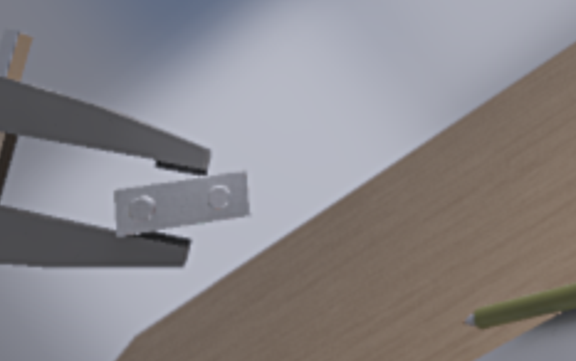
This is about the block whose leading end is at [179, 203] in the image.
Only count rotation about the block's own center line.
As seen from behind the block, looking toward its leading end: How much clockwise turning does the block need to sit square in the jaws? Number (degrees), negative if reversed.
-18

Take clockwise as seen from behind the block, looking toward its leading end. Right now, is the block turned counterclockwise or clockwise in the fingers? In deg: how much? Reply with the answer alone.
18° clockwise
